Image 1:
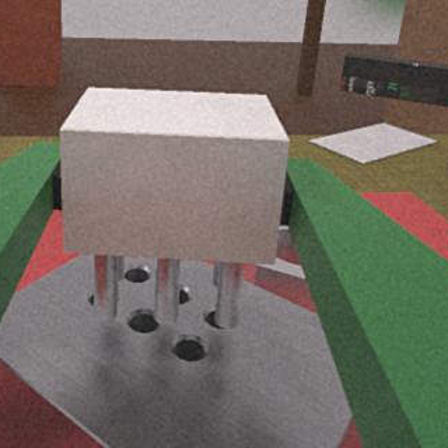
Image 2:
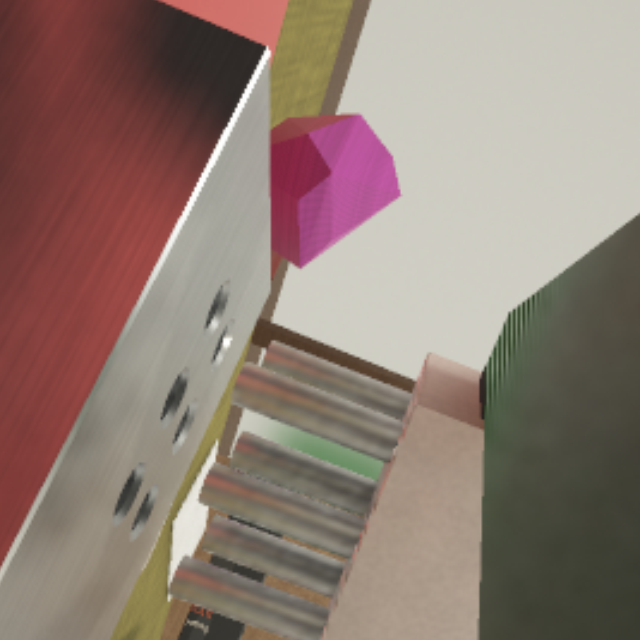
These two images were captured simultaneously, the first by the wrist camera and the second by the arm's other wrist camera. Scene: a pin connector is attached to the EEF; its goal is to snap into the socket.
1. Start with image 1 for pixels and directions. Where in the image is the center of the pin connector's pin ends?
[167, 296]
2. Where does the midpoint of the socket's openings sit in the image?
[160, 306]
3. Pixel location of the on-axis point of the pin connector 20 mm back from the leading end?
[170, 211]
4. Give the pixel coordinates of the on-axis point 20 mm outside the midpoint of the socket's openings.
[165, 228]
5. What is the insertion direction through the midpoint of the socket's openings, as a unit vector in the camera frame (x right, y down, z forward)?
[-0.04, 0.95, 0.31]
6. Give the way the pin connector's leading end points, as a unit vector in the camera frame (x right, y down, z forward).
[-0.03, 0.95, 0.31]
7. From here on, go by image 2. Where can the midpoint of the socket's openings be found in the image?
[180, 413]
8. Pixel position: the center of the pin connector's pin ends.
[222, 464]
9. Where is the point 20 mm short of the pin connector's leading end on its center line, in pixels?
[384, 525]
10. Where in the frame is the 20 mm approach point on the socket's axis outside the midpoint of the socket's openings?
[333, 473]
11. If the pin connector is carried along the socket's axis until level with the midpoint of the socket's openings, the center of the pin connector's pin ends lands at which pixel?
[158, 439]
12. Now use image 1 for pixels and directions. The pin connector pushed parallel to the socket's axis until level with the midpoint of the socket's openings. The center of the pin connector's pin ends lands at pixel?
[165, 327]
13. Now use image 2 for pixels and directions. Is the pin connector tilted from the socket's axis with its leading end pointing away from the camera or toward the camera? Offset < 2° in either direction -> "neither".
neither
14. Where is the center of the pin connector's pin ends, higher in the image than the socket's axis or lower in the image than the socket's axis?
lower
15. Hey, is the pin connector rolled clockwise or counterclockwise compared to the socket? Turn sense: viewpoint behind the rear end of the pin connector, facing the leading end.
counterclockwise
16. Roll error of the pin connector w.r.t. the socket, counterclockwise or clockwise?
counterclockwise
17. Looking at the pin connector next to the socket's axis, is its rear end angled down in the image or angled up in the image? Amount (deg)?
1° up
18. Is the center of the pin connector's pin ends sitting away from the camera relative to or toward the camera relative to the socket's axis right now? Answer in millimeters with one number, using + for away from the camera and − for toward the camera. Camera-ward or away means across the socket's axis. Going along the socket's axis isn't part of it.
-6
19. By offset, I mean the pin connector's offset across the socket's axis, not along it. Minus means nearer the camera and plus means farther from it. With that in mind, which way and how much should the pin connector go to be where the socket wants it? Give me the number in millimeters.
+6 mm
